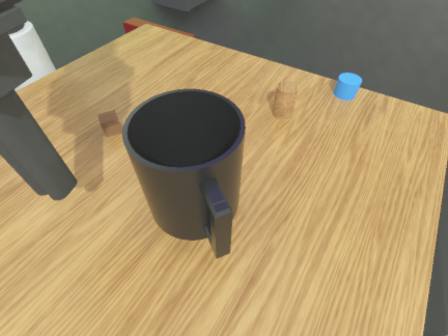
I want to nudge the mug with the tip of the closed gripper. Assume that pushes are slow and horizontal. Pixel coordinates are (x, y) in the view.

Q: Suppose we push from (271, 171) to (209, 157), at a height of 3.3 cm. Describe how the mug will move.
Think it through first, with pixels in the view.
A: In the view, it goes mostly left.
The center of mass is at (193, 178). Projected to the push's height, it's at (194, 183).
The push's line passes above the center of mass.
Pushing left, above the center of mass, turns it counterclockwise.
Answer: It slides, and turns counterclockwise by about 35° (seen from above).
